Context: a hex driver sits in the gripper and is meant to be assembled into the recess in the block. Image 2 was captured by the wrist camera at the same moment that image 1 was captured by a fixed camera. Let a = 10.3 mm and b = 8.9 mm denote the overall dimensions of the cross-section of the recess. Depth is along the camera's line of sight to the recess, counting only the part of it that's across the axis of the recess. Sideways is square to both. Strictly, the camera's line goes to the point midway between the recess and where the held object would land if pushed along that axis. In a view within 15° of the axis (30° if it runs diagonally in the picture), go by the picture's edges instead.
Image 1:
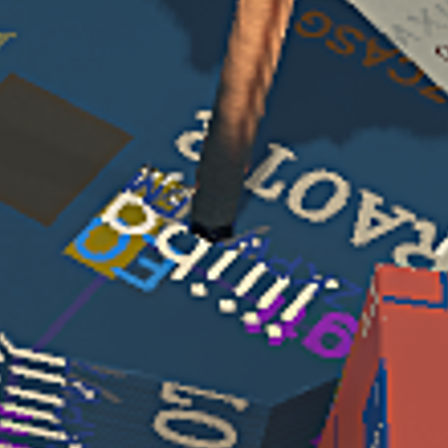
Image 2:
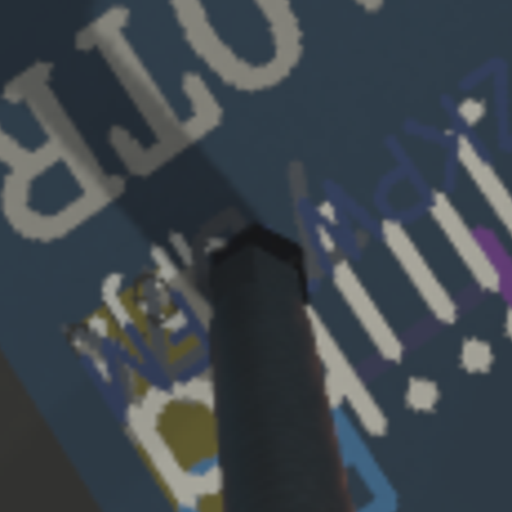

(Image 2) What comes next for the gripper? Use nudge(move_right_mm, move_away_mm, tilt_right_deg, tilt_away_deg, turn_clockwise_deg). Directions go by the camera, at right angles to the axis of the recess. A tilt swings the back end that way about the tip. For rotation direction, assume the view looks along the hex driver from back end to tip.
nudge(0.8, -0.4, 0, 0, -2)
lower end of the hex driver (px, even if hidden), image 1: (210, 213)
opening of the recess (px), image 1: (212, 225)
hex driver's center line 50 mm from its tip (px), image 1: (258, 32)
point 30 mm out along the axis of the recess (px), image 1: (239, 119)
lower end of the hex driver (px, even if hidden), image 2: (254, 295)
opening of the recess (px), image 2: (260, 278)
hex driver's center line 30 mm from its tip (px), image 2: (277, 442)
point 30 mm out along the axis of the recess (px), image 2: (283, 419)
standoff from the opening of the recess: 2.9 mm
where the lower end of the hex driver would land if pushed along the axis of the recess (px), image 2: (252, 283)
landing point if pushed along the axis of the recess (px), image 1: (208, 223)
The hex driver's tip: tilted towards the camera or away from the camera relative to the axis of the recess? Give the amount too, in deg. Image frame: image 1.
away, 0.1 degrees
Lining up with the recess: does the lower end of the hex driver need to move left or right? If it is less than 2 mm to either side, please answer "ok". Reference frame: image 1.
ok
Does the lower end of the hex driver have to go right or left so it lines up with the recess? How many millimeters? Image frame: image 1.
right, 0.8 mm
